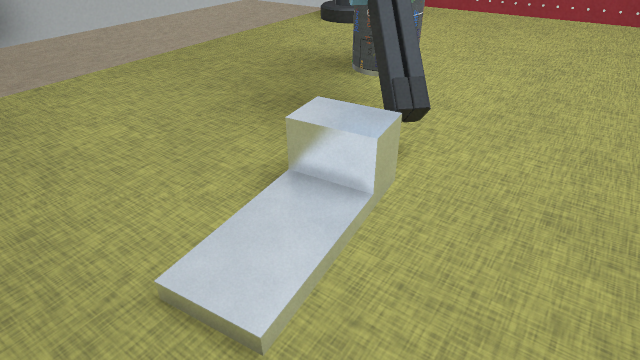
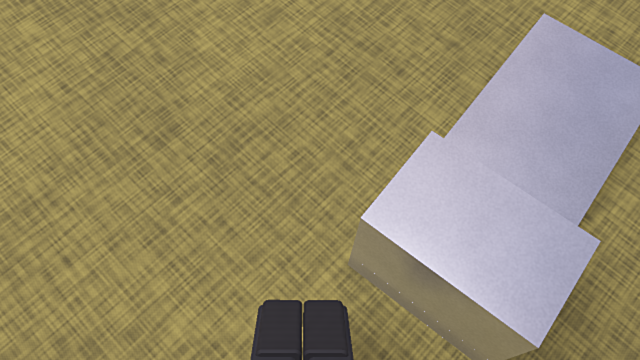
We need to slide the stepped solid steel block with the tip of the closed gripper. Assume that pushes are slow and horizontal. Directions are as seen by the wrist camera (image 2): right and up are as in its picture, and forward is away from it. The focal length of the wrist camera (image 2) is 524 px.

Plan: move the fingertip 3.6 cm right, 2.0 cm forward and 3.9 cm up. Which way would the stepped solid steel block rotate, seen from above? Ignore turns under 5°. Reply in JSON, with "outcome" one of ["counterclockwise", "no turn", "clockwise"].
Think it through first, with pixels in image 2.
The push goes from [302, 337] to [426, 186].
In image 2, it goes mostly up.
The center of mass is at [496, 199]. Projected to the push's height, it's at [510, 182].
The push's line passes left of the center of mass.
Pushing up, left of the center of mass, turns it clockwise.
Answer: {"outcome": "clockwise"}
